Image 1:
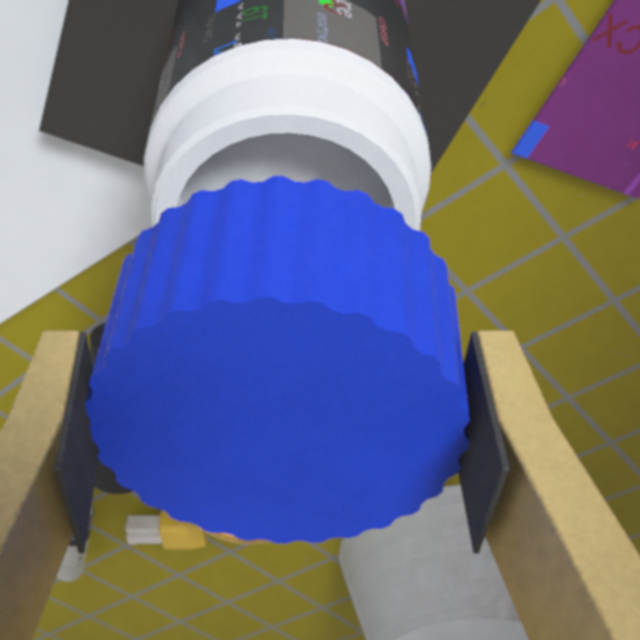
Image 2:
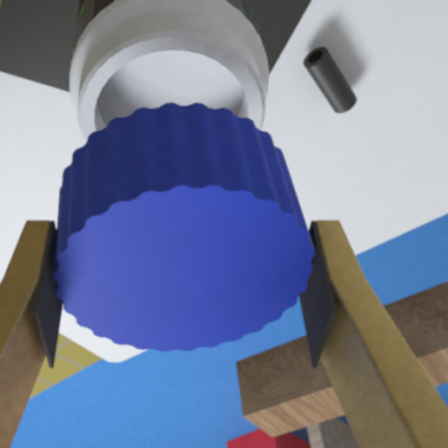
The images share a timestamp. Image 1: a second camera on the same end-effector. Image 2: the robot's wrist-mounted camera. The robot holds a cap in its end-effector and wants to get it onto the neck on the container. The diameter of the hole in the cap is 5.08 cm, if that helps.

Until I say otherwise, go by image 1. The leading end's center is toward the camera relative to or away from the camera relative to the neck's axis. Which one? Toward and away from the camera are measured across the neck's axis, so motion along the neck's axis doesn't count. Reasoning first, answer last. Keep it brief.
Image 1: leading end at (284, 318), neck at (285, 229)
Image 2: leading end at (175, 199), neck at (171, 121)
Let g be the gap along the axis, d the offset away from image 1's camera, and s the offset to the right in image 1
s ≈ 0.3 mm
In image 1 it looks 14.1 mm out along the axis: 0.61 g + 0.79 d = 14.1
In image 2 it looks 18.2 mm out along the axis: 0.58 g - 0.81 d - 0.05 s = 18.2
Solving: g = 27.1 mm, d = -3.1 mm
=> toward

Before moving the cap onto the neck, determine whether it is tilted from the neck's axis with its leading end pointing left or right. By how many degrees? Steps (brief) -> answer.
Leading end at (284, 318)
20 mm back along its center line: (276, 411)
If it were straight, that would be at (282, 412)
The difference has a component of 5.4 px left
At about 6.82 px/mm, that's 5.4 / 6.82 = 0.8 mm
Its rear end leans asin(0.8 / 20) = 2° that way, so its leading end points right
=> right, 2°

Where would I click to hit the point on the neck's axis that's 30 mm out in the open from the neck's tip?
(282, 345)

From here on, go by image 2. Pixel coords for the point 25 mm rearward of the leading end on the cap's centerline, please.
(185, 281)

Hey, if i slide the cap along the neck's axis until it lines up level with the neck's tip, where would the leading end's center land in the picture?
(170, 130)

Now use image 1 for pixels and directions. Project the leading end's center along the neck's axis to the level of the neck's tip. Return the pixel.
(286, 216)
